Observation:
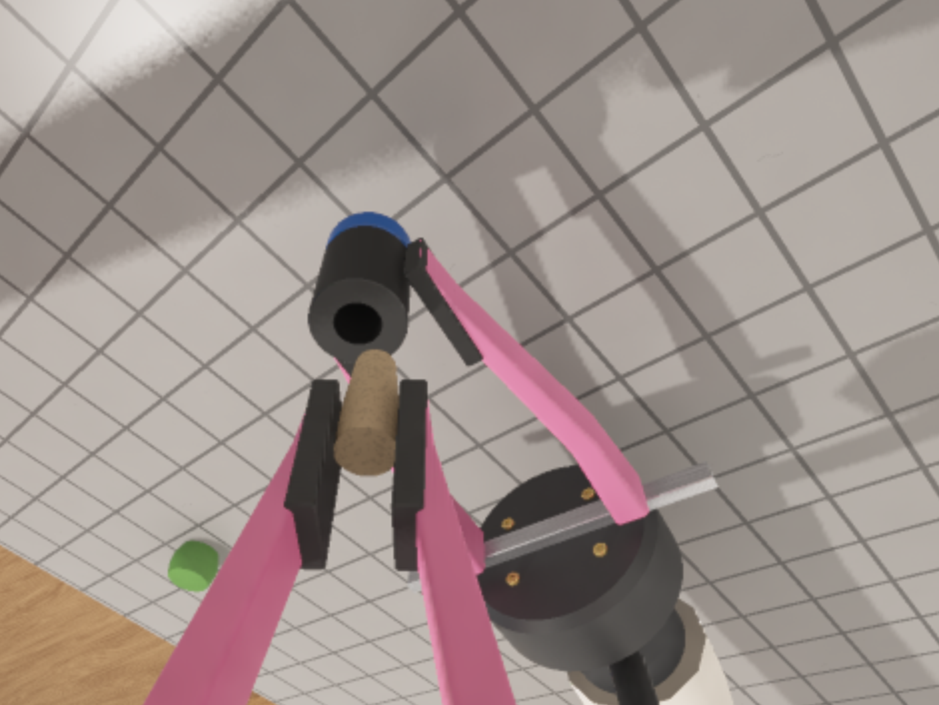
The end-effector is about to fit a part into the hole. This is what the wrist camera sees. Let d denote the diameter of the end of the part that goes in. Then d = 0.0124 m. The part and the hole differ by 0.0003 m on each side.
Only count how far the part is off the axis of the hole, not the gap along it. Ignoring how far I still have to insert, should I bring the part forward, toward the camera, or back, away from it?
I should bring it back.
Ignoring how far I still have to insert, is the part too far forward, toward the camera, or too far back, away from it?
It's too far forward.
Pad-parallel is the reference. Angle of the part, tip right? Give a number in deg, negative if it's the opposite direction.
-0.5
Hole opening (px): [357, 324]
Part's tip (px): [375, 366]
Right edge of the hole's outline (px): [382, 327]
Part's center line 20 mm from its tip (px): [369, 420]
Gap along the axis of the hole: 24.3 mm
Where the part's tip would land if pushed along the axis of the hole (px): [382, 312]
